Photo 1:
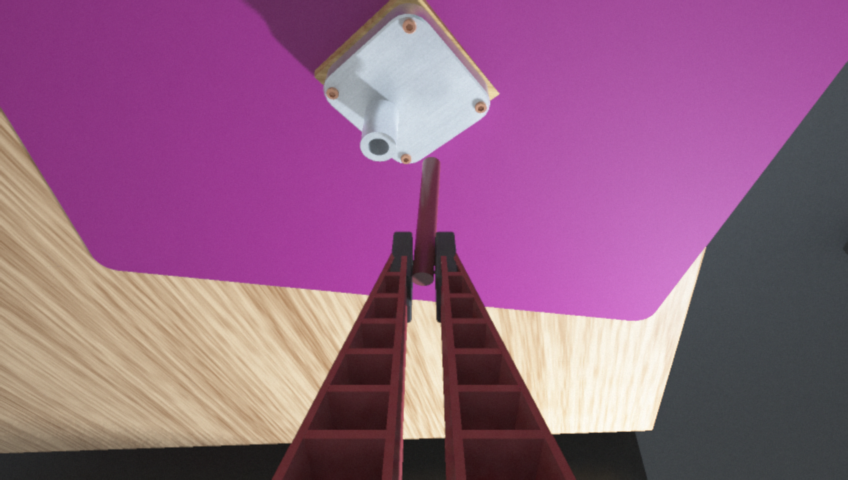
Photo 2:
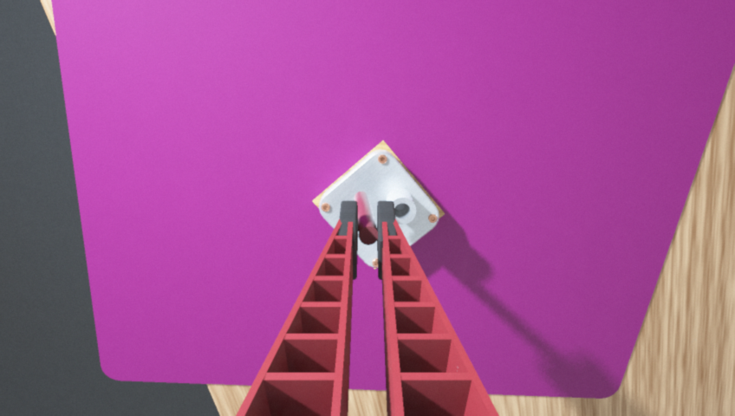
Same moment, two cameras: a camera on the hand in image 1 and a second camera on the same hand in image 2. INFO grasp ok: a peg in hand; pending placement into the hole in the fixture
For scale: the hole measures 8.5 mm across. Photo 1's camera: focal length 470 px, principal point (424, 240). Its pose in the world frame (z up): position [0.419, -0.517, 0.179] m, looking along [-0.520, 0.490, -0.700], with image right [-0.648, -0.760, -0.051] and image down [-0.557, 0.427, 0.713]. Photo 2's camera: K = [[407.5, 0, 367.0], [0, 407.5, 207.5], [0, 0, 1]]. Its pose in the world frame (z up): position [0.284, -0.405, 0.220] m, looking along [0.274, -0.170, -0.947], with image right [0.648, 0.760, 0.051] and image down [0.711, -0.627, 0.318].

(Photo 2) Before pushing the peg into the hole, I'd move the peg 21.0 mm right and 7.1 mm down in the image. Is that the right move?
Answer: No. Tilt the peg's rear end 3° left, pivoting on its tip. Then make that move, and push it straight in.
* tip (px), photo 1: (431, 163)
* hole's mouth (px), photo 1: (378, 147)
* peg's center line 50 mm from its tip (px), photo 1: (424, 260)
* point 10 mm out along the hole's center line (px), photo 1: (376, 163)
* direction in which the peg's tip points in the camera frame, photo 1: [0.06, -0.75, 0.66]
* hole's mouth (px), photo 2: (402, 211)
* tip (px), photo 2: (361, 198)
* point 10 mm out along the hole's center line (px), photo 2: (404, 216)
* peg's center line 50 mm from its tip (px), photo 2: (367, 229)
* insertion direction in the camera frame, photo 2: [0.00, -0.26, 0.97]
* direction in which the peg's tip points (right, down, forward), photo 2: [-0.06, -0.26, 0.96]
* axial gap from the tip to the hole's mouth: 1.7 mm
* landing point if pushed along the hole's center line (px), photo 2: (361, 197)
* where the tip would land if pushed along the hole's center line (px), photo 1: (431, 161)

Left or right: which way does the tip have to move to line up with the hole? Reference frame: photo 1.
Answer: left

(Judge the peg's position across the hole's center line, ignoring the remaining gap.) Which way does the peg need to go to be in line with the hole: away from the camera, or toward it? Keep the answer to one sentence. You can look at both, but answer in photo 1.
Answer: It needs to go toward the camera.

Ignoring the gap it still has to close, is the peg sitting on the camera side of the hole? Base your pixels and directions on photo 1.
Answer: No
